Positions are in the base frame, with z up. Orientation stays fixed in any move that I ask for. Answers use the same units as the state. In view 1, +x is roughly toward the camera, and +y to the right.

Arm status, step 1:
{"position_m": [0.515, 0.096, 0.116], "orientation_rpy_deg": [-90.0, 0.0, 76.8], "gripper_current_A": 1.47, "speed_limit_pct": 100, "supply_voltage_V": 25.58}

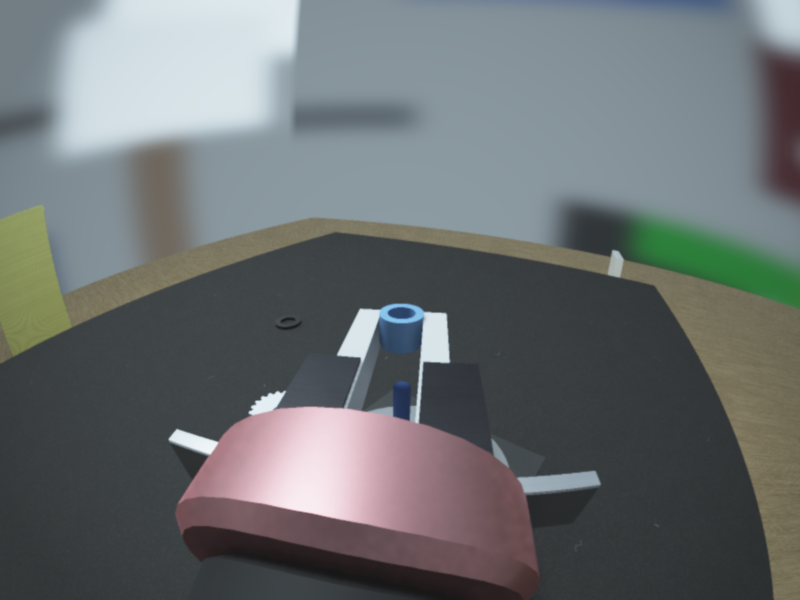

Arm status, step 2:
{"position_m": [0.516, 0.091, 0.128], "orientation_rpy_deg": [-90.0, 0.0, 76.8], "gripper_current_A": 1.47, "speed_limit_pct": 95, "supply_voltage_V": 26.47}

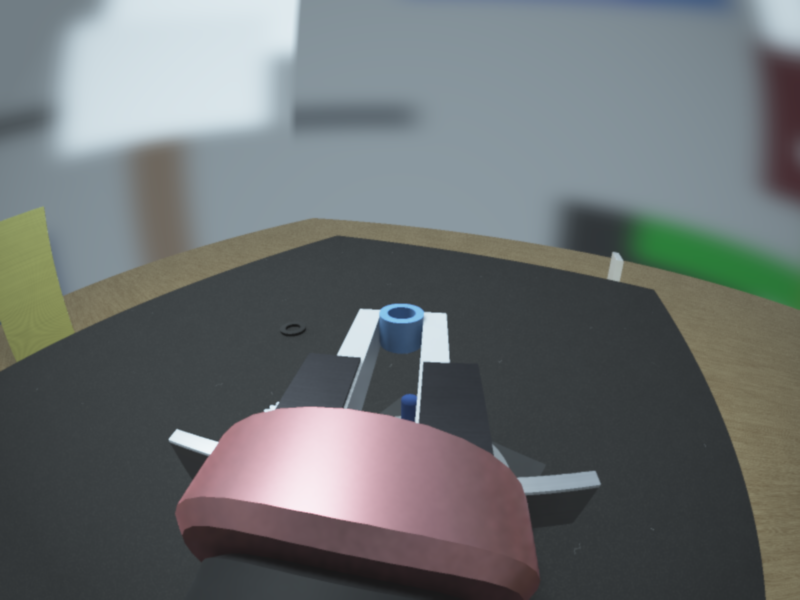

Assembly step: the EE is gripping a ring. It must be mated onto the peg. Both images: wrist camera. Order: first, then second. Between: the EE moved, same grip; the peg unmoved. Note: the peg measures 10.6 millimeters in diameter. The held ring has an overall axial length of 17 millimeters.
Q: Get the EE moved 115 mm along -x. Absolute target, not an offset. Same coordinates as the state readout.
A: [0.401, 0.091, 0.128]
